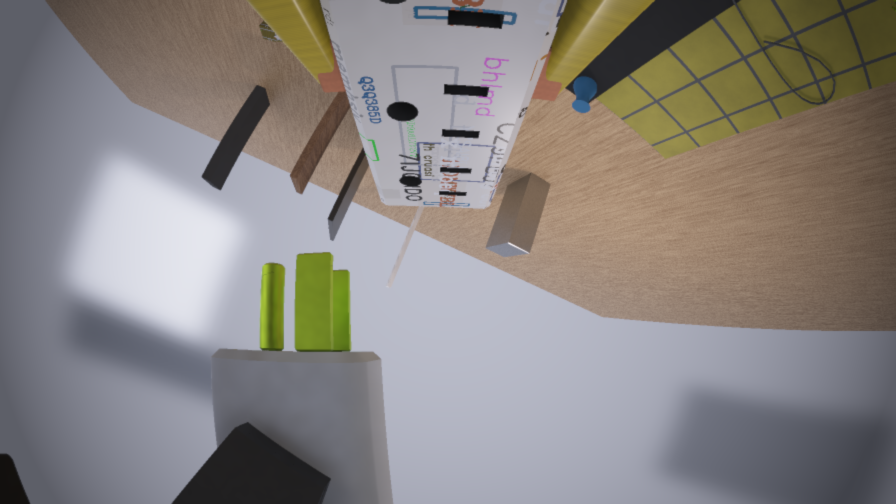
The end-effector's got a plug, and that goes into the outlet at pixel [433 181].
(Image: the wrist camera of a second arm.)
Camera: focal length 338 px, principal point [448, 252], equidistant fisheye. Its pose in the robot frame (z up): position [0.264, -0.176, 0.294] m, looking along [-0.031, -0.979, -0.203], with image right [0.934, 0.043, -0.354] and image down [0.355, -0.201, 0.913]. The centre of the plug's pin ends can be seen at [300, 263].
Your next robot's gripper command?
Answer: Tilt the plug's back end 5° to the left, pivoting on its tip. Shift the plug 27 mm to the right and 11 mm away from the viewer. Then slide it straight in.
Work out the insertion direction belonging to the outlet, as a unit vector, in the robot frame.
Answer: [-0.33, -0.07, -0.94]
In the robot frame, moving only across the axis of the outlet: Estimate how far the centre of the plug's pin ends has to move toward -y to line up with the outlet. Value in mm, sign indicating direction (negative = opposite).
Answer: 16
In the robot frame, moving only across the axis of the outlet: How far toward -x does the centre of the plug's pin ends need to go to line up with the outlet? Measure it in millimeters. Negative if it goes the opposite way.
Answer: -24
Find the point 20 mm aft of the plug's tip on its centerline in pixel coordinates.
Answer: [300, 370]
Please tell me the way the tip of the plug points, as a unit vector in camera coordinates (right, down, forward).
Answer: [-0.07, -0.96, 0.28]
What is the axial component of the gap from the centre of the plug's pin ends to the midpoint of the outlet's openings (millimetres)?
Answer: 26
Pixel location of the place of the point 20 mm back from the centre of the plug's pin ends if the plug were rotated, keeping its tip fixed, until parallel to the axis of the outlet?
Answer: [291, 369]
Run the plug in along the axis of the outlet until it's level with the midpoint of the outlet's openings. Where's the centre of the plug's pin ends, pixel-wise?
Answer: [321, 146]
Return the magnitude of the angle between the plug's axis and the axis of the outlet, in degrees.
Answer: 5
